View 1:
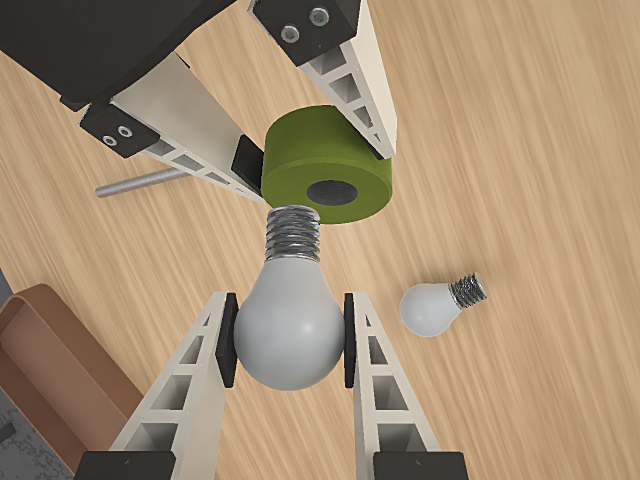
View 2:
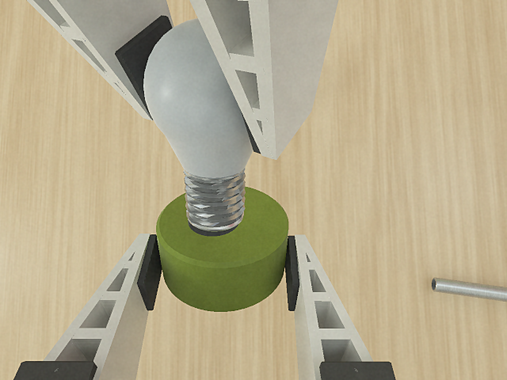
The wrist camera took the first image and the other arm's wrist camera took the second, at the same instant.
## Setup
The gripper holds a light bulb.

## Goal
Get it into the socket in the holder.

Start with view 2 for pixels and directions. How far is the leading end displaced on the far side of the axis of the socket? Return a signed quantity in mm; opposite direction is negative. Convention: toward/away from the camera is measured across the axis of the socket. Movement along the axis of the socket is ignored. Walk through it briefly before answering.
View 2: leading end at [215, 215], socket at [214, 219]
View 1: leading end at [293, 214], socket at [331, 193]
Let g be the gap along the axis, d the offset away from view 2's camera, and s the offset to the right in view 2
s ≈ 0.6 mm
In view 2 it looks 1.2 mm out along the axis: 0.79 g + 0.61 d = 1.2
In view 1 it looks -11.8 mm across the axis (right is positive): 0.66 d - 0.75 s = -11.8
Solving: g = 14.8 mm, d = -17.2 mm
Answer: -17.2
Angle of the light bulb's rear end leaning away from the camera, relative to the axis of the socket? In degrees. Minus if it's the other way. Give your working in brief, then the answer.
If it were straight, the light bulb would be seen about 53° from end-on
It's seen about 56° from end-on
Its rear end leans 56 - 53 = 3° away from the camera, so its leading end points towards the camera
Answer: +3
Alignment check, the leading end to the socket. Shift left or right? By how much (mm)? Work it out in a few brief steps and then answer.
Leading end at [215, 215], socket at [214, 219]
Gap along the axis ≈ 14.9 mm
Pushed straight in, it lands at [217, 253]
Its miss has a component of 1.9 px right
Scale that way ≈ 3.02 px/mm
Offset = 1.9 / 3.02 = 0.6 mm
Answer: 0.6 mm left
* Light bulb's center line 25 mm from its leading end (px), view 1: [291, 292]
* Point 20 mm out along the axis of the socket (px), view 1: [330, 246]
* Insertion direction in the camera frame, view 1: [0.02, -0.91, 0.41]
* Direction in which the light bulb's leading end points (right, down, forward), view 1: [0.00, -0.93, 0.37]
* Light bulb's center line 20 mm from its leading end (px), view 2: [214, 152]
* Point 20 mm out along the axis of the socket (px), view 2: [211, 170]
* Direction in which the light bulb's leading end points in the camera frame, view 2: [-0.04, 0.87, 0.50]
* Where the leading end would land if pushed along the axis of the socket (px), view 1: [296, 173]
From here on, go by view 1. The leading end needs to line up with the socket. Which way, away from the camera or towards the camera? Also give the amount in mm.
12.0 mm away
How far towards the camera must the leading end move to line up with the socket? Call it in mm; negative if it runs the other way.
-12.0
